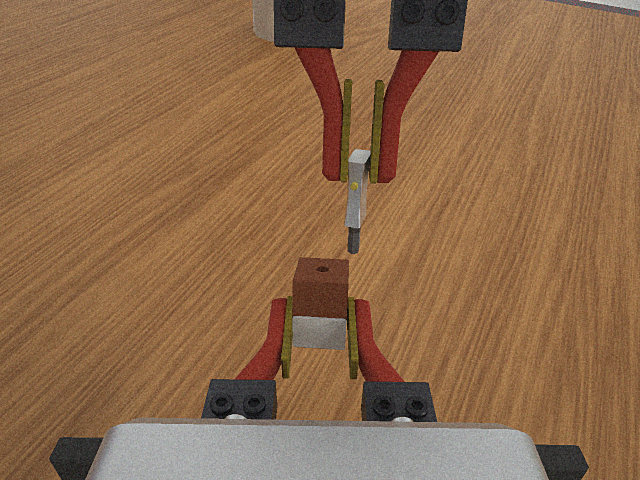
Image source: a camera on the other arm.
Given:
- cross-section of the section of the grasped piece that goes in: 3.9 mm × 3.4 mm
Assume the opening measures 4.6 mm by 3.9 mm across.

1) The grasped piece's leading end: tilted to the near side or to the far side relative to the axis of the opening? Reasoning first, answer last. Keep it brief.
If it were straight, the grasped piece would be seen about 67° from end-on
It's seen about 58° from end-on
Its rear end leans 67 - 58 = 9° to the near side, so its leading end points to the far side
So: Far side
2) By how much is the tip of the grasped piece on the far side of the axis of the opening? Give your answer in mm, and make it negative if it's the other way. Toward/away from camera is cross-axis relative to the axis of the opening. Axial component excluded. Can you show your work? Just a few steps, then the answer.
Leading end at (353, 251), opening at (322, 269)
Gap along the axis ≈ 5.9 mm
Pushed straight in, it lands at (352, 267)
Its miss has a component of 2.5 px to the far side
Scale that way ≈ 1.33 px/mm
Offset = 2.5 / 1.33 = 1.9 mm
So: 1.9
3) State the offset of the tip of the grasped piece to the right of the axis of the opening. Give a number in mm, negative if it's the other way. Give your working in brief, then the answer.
Leading end at (353, 251), opening at (322, 269)
Gap along the axis ≈ 5.9 mm
Pushed straight in, it lands at (352, 267)
Its miss has a component of 29.7 px right
Scale that way ≈ 3.12 px/mm
Offset = 29.7 / 3.12 = 9.5 mm
So: 9.5
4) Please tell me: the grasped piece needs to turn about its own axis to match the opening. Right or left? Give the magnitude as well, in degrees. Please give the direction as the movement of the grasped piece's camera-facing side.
Unclear from this view: somewhere between 2° left and 36° right. I'd look again from closer, or from another side.
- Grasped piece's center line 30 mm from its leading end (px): (359, 161)
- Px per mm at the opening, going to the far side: 1.3
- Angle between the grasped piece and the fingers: 8°
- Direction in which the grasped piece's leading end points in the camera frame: [-0.02, 0.85, 0.52]
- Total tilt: 9°
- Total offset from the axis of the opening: 9.7 mm
